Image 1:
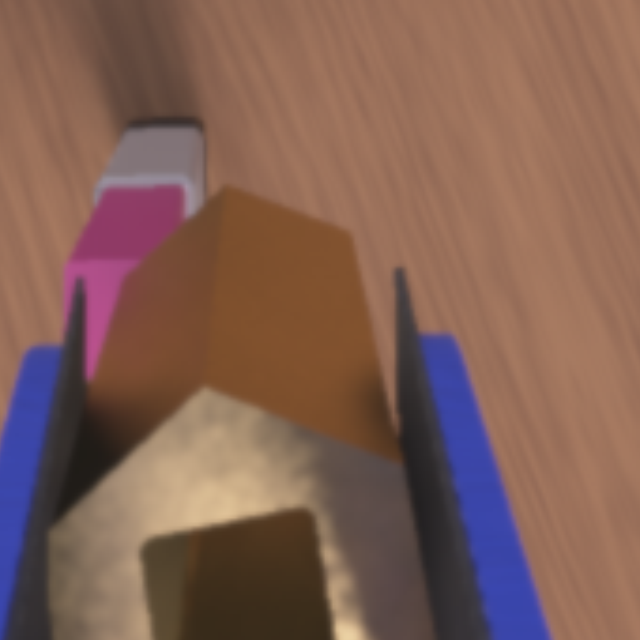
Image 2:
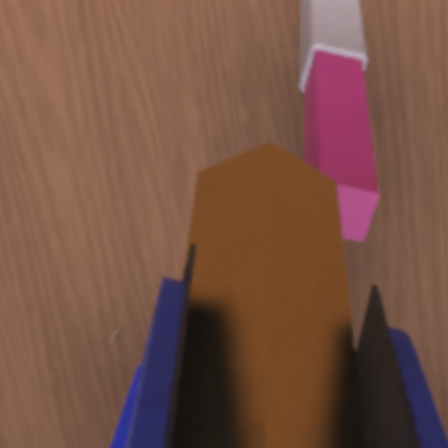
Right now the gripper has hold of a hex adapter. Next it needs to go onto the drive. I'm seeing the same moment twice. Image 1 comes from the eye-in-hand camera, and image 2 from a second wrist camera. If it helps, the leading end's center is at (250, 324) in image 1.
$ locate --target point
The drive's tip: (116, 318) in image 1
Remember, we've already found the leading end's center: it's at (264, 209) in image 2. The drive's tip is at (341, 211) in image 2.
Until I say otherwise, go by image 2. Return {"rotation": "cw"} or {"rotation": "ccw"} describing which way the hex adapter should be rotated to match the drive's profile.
{"rotation": "cw"}
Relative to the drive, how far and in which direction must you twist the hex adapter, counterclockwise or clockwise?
Twist it 9.1° clockwise.
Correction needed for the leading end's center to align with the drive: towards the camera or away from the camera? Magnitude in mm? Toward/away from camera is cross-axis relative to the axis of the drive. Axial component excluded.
Away, 2.9 mm
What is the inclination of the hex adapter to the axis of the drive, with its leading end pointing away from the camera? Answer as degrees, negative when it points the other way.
3.0
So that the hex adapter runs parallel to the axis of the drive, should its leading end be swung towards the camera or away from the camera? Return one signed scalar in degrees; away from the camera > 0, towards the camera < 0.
-3.0
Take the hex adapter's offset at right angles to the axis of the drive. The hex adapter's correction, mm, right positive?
11.5 mm
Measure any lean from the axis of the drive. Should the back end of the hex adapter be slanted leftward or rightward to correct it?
It should be slanted leftward.
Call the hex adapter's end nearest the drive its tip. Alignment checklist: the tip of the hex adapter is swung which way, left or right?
left
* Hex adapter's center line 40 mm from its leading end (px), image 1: (243, 560)
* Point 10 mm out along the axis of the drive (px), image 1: (106, 352)
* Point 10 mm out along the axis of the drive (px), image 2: (344, 264)
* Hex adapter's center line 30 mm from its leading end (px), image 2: (260, 392)
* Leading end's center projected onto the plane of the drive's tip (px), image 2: (265, 194)
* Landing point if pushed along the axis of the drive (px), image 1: (249, 315)
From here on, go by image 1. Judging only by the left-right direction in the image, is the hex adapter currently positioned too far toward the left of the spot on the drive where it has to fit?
No
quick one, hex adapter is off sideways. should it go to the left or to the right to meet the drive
to the left
